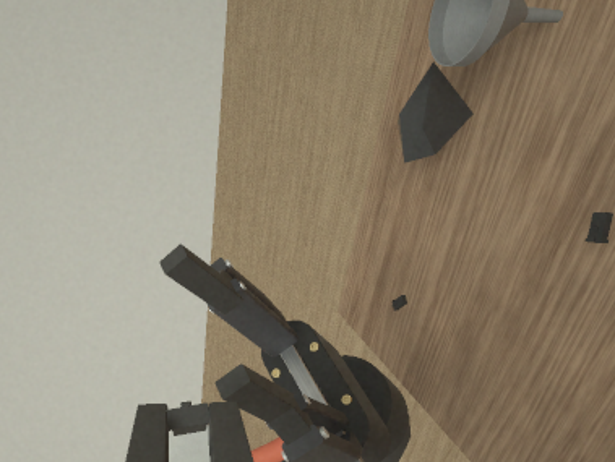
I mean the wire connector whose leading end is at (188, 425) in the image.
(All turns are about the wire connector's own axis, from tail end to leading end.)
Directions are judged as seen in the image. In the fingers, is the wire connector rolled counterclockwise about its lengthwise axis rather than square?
Yes
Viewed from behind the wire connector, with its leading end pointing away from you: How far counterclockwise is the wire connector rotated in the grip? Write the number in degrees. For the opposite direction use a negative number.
9
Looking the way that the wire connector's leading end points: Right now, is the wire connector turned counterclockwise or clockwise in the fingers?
Counterclockwise
